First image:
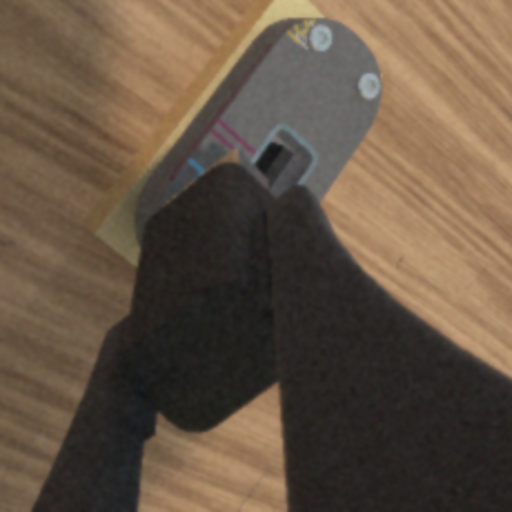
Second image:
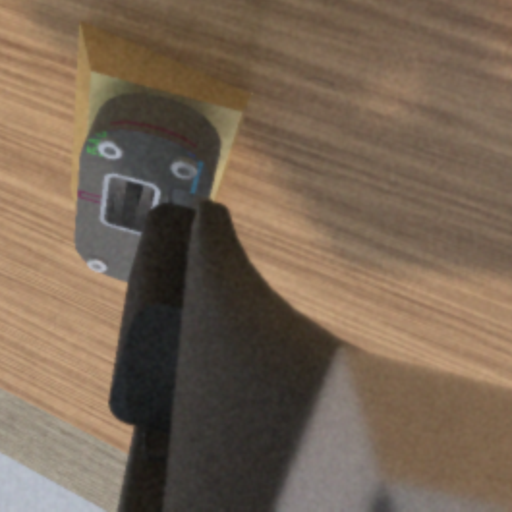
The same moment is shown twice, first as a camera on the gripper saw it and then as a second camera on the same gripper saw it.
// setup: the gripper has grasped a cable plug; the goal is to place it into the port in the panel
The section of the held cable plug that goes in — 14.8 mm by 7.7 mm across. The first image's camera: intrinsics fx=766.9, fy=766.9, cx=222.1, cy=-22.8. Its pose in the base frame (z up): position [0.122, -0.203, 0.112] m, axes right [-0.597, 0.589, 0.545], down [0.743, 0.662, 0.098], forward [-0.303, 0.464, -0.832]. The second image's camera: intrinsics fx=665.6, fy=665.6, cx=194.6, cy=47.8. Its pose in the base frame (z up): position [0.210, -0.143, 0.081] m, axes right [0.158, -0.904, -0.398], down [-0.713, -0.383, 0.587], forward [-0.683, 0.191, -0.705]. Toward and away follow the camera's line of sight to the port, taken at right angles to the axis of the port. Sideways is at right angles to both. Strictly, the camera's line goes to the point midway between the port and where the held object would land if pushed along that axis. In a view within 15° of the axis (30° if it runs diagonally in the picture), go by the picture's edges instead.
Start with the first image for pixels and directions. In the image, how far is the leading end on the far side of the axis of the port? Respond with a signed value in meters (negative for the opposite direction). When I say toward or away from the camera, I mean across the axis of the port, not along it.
-0.0119

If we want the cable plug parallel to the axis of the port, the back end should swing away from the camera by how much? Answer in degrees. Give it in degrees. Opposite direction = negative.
14.0

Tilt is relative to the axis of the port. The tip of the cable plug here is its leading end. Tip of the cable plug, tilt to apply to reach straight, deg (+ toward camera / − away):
14.0°

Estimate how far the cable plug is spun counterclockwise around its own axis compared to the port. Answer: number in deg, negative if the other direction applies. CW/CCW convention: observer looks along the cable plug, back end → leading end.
-3.7

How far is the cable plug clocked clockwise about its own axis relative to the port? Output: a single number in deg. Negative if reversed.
3.7

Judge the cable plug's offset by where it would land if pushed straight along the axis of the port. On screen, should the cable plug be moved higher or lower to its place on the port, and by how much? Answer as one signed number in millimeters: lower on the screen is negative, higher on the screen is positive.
+5.4 mm

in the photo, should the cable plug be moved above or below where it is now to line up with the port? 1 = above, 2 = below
1

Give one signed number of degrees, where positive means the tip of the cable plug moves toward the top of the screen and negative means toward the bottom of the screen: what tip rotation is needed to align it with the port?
-26.3

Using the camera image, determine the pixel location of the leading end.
(215, 194)

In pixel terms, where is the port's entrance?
(271, 180)

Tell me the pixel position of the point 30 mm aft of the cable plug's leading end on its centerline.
(212, 340)

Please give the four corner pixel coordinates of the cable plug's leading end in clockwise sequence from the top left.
(160, 206), (235, 145), (271, 181), (195, 241)

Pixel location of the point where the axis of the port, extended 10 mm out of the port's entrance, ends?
(302, 194)

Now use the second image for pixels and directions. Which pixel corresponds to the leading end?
(180, 231)

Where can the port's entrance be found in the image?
(128, 205)

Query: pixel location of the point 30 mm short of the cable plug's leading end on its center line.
(175, 357)

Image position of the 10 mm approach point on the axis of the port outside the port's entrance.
(112, 253)

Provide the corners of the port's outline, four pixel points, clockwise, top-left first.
(109, 174), (156, 187), (146, 233), (103, 222)

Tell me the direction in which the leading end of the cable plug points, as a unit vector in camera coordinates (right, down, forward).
[0.00, -0.25, 0.97]

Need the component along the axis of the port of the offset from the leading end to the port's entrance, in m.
0.0072 m

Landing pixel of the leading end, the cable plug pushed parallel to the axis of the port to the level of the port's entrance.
(189, 196)

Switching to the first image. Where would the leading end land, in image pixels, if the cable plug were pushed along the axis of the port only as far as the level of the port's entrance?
(196, 183)

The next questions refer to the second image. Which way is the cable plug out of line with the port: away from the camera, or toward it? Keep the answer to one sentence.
It is out of line toward the camera.

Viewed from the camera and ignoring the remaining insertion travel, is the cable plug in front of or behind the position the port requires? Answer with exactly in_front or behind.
in_front

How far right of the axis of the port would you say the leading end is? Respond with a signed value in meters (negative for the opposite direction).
0.0100

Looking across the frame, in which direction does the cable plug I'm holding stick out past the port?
To the right.
